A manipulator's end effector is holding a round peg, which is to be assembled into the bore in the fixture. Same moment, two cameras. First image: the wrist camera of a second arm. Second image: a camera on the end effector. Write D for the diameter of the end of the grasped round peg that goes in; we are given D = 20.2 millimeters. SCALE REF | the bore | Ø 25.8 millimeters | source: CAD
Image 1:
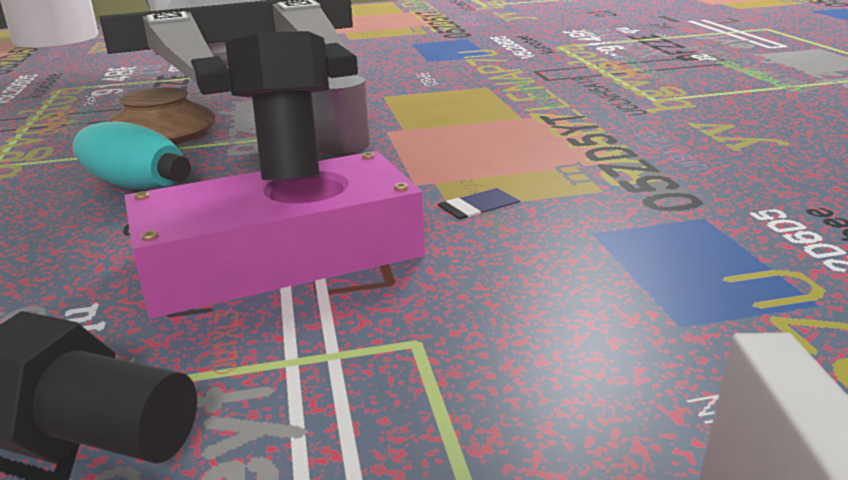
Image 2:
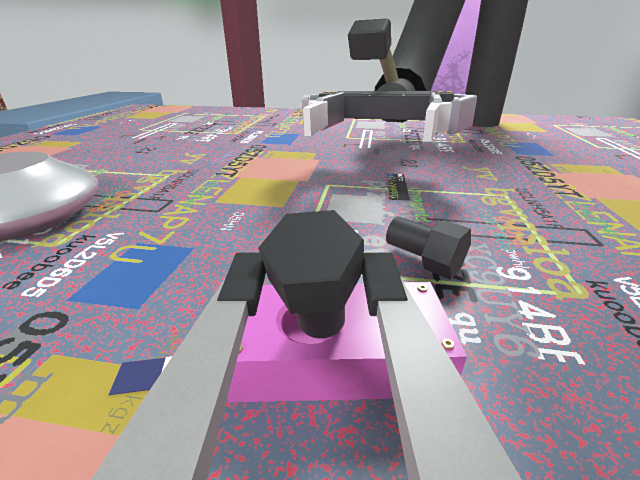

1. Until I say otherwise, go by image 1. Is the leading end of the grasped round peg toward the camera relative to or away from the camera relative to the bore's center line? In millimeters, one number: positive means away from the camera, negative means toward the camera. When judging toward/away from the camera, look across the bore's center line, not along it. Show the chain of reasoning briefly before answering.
Image 1: lower end at (290, 177), bore at (306, 186)
Image 2: lower end at (321, 316), bore at (310, 317)
Let g be the gap along the axis, d the offset away from image 1's camera, and s the offset to the right in image 1
s ≈ -4.9 mm
In image 1 it looks 3.8 mm out along the axis: 0.93 g + 0.37 d = 3.8
In image 2 it looks 0.6 mm out along the axis: 0.73 g - 0.67 d + 0.15 s = 0.6
Solving: g = 3.4 mm, d = 1.7 mm
So: 1.7
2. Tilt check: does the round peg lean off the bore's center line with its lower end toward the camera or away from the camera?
Toward
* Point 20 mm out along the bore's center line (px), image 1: (300, 131)
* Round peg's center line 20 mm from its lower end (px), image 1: (284, 119)
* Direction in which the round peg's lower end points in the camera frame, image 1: [0.08, 0.99, 0.14]
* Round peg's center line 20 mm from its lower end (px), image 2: (317, 289)
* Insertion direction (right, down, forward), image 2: [0.00, 0.86, 0.51]
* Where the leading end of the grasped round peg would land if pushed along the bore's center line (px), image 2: (321, 321)
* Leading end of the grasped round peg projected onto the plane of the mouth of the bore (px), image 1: (292, 186)
